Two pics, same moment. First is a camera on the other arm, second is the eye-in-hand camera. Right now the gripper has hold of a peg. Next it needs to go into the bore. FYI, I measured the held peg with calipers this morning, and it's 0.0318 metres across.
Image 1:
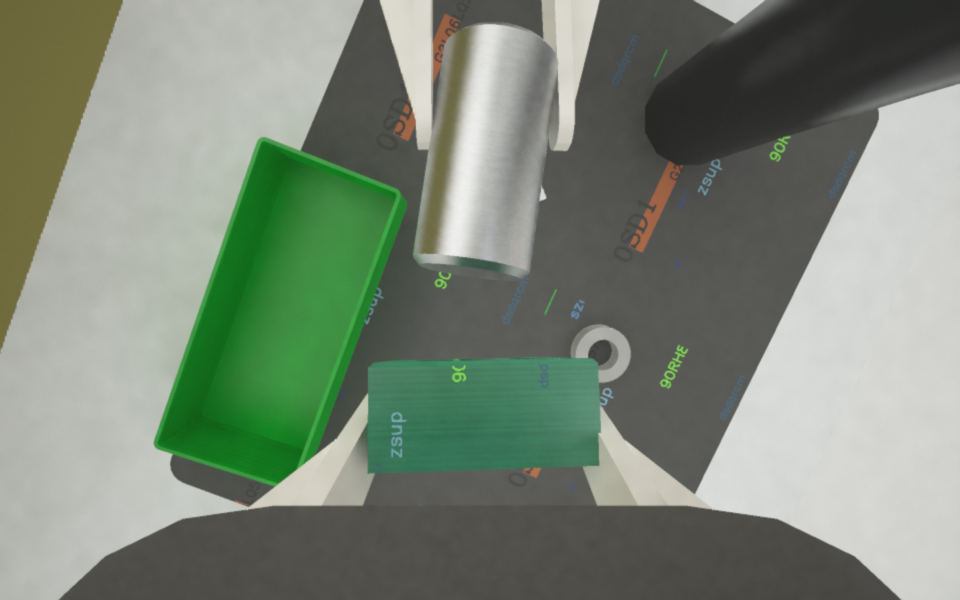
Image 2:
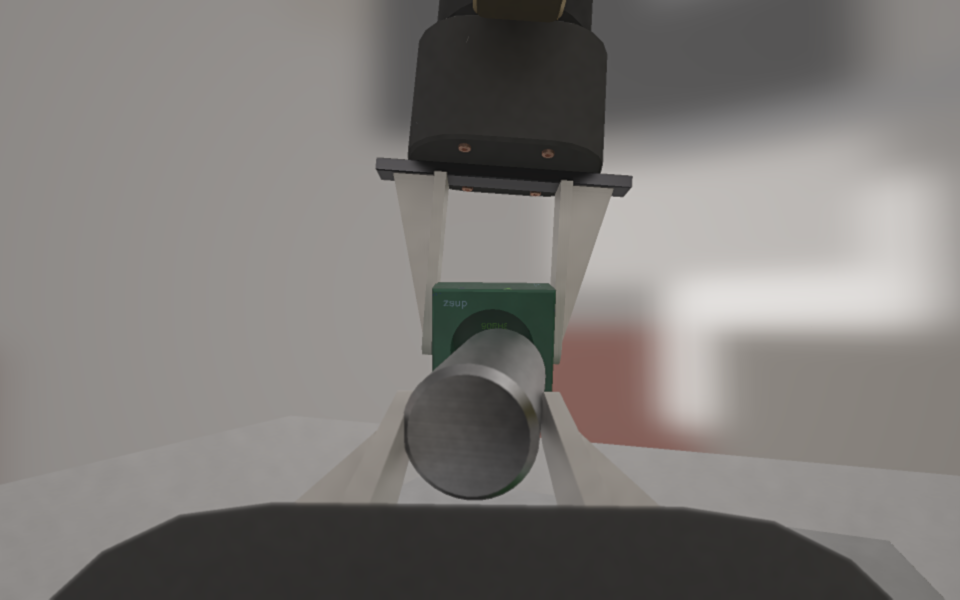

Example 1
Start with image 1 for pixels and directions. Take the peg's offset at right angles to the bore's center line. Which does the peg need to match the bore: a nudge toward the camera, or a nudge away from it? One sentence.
It needs a nudge toward the camera.
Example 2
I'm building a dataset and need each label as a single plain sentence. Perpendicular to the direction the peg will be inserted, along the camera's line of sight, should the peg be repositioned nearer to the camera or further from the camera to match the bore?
It should be repositioned nearer to the camera.
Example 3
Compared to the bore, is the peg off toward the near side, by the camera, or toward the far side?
Toward the far side, 1.5 mm.
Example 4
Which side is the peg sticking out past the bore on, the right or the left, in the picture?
left
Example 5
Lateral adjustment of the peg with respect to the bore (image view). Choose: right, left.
Right
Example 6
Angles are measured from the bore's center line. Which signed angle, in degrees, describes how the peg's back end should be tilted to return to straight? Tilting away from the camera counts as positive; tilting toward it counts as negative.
+4°
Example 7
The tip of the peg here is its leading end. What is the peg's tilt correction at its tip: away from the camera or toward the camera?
The tip needs 4° toward the camera.
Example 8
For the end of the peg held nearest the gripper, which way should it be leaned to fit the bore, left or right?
left
